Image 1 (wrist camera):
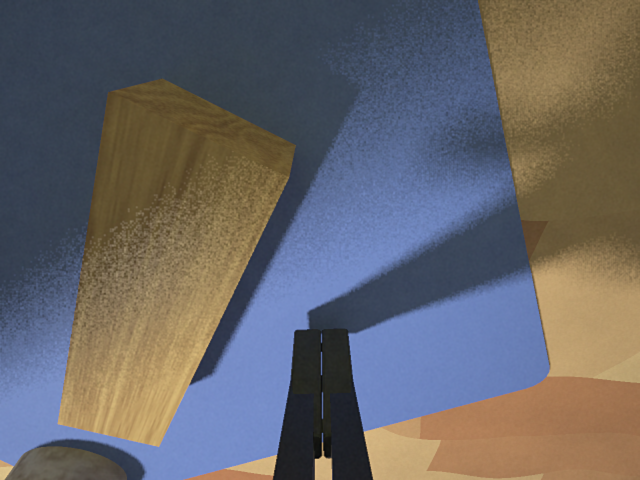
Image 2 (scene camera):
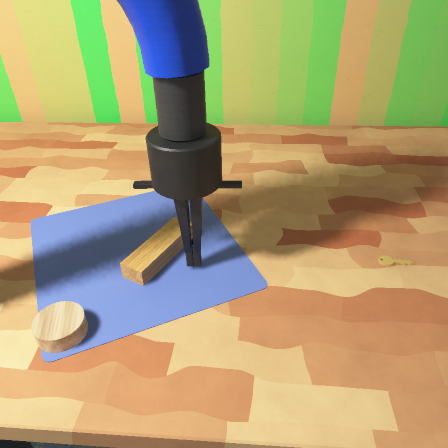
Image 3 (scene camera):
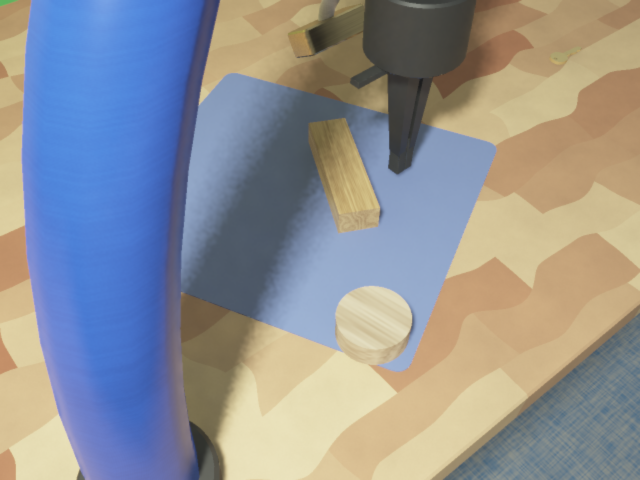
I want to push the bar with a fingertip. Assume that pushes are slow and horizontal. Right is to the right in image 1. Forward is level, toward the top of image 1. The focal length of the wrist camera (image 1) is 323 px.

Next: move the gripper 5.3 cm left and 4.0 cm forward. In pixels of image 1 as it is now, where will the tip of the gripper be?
[145, 250]

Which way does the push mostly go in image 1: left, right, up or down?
left

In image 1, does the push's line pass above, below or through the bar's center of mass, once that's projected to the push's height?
Above it

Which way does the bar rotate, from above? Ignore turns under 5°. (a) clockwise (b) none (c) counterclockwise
c
